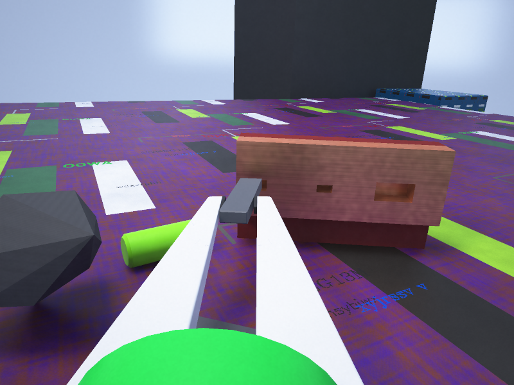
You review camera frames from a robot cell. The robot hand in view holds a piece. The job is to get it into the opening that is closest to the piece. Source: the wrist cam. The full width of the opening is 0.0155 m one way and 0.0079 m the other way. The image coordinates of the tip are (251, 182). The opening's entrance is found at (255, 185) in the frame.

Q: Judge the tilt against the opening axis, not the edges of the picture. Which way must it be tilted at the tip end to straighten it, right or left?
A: left
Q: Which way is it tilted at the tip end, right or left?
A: right
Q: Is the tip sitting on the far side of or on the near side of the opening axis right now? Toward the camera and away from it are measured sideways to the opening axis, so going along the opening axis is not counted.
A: Near side
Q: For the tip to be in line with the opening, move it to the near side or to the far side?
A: Far side
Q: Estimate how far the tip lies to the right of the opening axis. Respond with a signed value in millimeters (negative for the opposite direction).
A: -3.2
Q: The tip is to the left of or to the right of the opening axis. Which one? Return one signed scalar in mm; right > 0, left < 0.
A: -3.2
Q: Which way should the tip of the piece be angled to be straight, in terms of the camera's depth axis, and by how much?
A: Toward the camera, 2°
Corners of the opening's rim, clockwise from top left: (244, 179), (266, 180), (266, 191), (244, 189)
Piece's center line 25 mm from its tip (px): (245, 194)
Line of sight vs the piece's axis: 18 degrees
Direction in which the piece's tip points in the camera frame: [0.12, -0.28, 0.95]
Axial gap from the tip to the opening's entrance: 12.5 mm
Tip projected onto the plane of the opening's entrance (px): (252, 177)
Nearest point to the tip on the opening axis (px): (254, 191)
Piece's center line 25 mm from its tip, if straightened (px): (248, 196)
